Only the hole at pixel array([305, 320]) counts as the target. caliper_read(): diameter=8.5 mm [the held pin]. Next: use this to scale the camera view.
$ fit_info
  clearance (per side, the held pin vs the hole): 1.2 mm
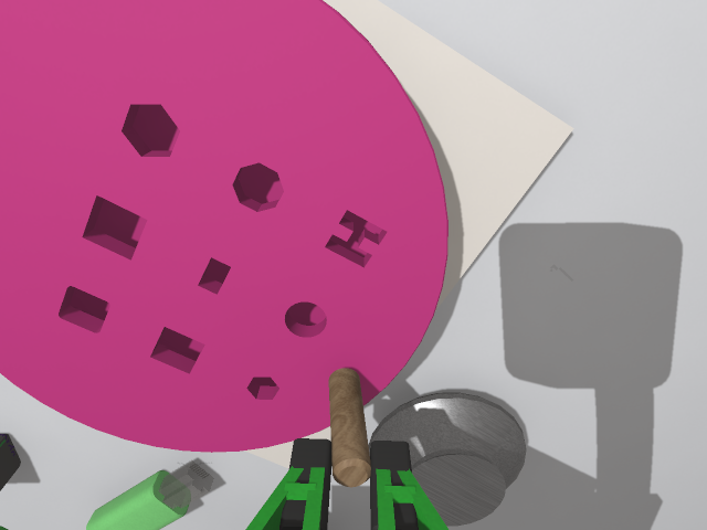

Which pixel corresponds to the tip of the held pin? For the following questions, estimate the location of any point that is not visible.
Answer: (344, 378)

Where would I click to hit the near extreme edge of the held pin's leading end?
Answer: (345, 368)

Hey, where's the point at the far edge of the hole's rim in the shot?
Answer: (304, 337)

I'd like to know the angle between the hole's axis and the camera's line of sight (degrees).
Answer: 33 degrees

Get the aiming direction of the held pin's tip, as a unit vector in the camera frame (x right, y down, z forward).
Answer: [-0.07, -0.44, 0.90]

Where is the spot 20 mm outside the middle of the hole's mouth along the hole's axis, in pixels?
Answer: (296, 368)

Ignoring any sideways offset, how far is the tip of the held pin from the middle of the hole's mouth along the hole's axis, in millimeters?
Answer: 1 mm

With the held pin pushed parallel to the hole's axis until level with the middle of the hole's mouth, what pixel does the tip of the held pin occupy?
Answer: (344, 374)

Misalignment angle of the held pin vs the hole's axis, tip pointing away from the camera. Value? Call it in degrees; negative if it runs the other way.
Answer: 1

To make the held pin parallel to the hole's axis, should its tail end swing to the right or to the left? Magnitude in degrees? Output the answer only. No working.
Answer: left, 5 degrees

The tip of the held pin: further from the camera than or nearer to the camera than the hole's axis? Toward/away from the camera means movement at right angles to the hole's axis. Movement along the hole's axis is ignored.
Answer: further
